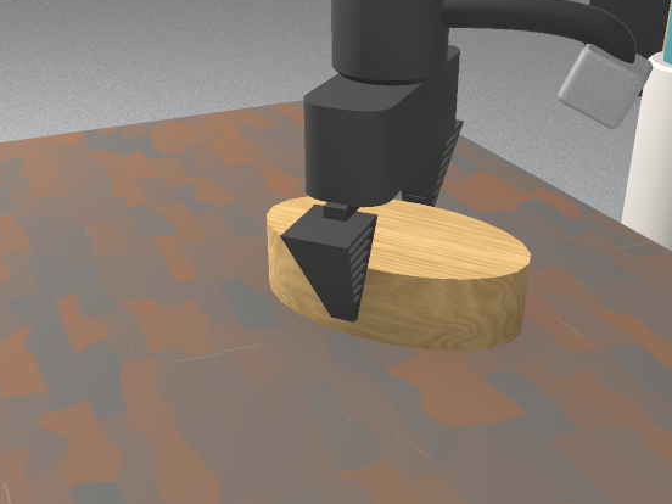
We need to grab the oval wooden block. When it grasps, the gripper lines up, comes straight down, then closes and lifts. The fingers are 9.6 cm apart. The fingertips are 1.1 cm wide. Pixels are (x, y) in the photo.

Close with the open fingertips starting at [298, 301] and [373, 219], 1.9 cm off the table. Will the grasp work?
Yes.
